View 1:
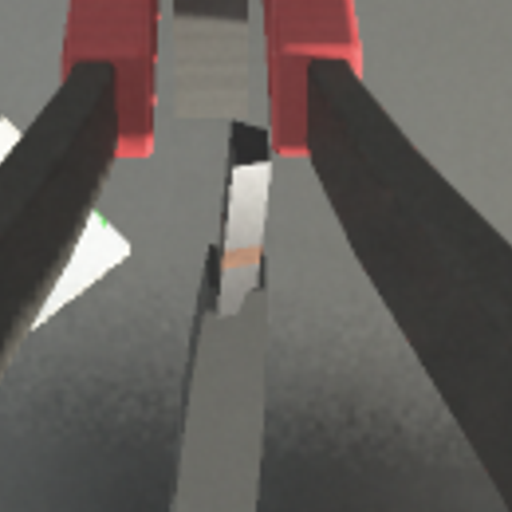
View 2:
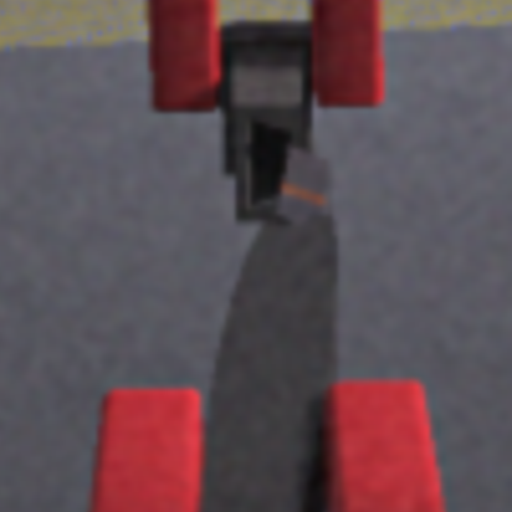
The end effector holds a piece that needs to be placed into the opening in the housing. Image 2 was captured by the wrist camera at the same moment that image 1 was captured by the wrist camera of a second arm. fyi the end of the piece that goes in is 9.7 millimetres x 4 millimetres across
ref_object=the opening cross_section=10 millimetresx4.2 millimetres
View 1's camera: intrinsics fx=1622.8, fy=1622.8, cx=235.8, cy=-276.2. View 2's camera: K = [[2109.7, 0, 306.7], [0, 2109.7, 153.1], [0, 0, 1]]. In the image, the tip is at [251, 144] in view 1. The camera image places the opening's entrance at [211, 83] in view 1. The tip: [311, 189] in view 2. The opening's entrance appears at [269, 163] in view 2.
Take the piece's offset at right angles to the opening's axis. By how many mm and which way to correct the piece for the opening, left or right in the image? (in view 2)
4.1 mm left
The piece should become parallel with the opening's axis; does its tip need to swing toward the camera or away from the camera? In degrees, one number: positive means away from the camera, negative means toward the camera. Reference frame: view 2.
-1
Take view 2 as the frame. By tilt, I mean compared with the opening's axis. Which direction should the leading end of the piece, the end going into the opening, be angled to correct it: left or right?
left
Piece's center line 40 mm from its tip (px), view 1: [217, 448]
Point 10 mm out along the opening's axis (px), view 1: [212, 165]
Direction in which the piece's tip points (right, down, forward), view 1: [0.09, -0.95, -0.30]
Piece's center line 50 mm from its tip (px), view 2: [273, 423]
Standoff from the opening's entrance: 7.4 mm
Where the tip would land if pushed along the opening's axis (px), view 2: [308, 162]
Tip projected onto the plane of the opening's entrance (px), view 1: [251, 83]
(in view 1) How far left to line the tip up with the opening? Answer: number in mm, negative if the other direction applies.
4.1
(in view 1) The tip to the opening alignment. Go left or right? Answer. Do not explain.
Left
